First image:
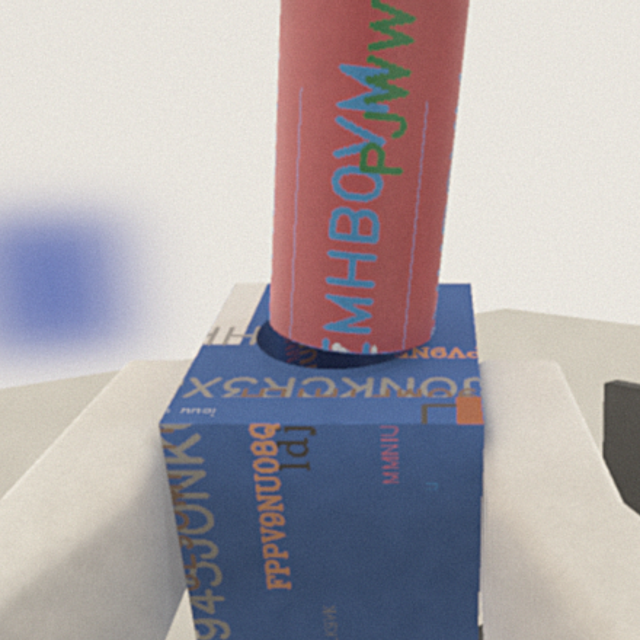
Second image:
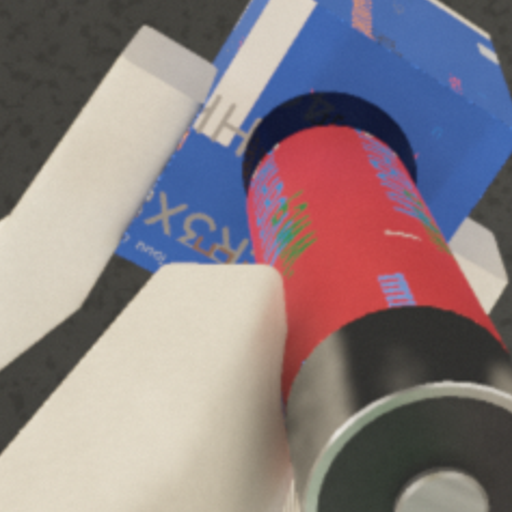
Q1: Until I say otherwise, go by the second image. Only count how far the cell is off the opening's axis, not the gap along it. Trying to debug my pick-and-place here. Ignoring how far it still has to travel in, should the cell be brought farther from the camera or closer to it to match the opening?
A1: Closer

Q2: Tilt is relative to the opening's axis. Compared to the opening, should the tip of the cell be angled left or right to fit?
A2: Right.

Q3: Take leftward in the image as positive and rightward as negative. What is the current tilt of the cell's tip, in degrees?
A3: 8°

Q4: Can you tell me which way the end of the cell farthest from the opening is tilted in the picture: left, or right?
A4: Right

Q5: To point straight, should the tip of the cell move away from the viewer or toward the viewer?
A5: toward
